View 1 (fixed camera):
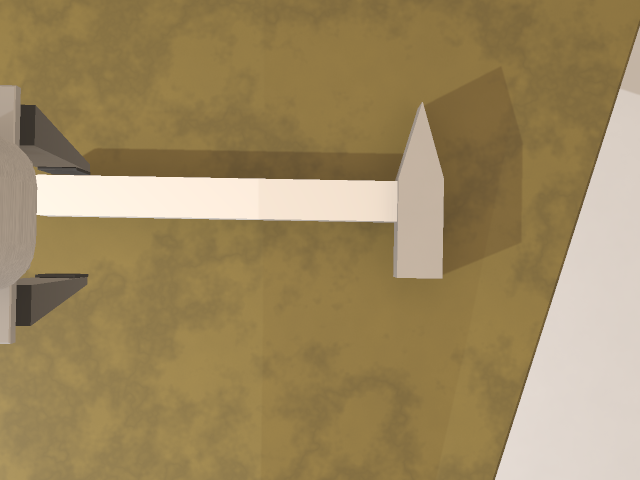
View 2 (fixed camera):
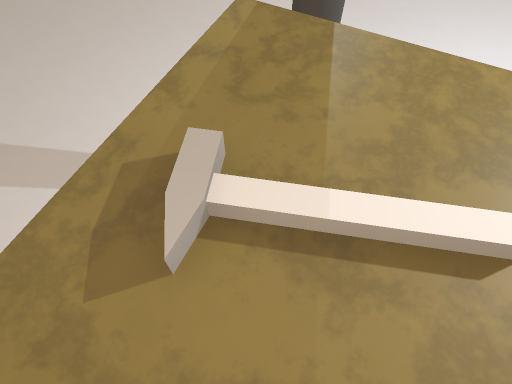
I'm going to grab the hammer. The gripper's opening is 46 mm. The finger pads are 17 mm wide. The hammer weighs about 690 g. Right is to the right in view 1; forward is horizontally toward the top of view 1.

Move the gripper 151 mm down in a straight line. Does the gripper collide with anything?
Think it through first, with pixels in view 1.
Path of the gripper's tip: [70, 224] to [136, 231]
Height above the table: 191 mm to 40 mm
Nothing is in the way.
Answer: No
